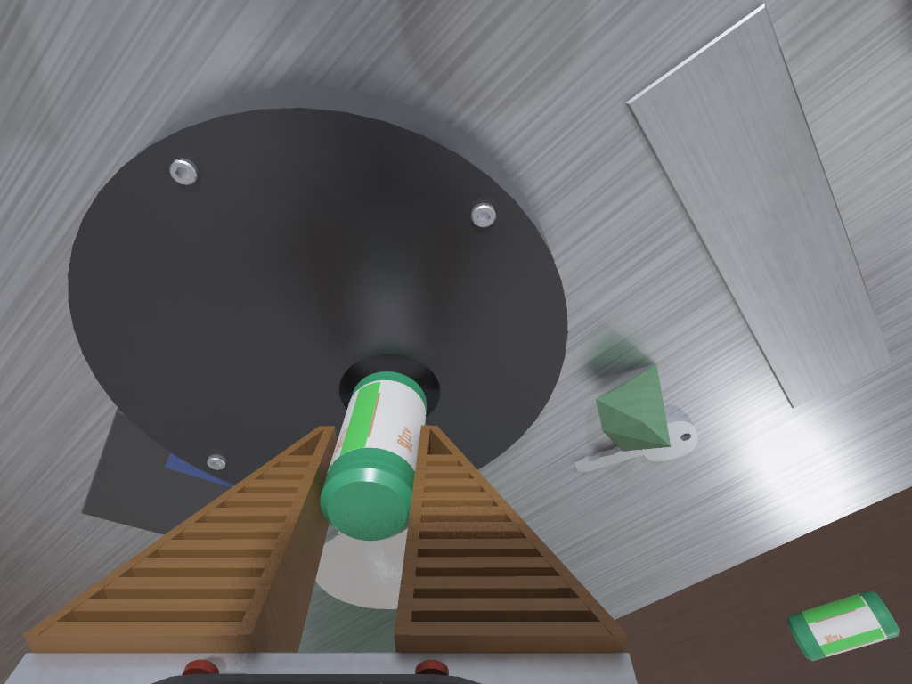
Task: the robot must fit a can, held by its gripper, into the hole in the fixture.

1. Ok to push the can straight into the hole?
No. Swing the can's rear end 4 degrees right and 9 degrees to the far side, pivoting on its leading end. Then slide it straight in.
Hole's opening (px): (390, 392)
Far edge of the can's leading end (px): (387, 424)
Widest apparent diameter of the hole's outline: 101 px
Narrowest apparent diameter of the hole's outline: 74 px
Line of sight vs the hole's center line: 43 degrees
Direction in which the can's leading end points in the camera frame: [0.01, -0.46, 0.89]
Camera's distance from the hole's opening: 17.2 cm
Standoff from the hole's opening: 2.8 mm
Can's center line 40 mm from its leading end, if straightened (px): (382, 515)
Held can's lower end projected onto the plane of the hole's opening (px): (390, 393)
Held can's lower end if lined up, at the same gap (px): (389, 399)
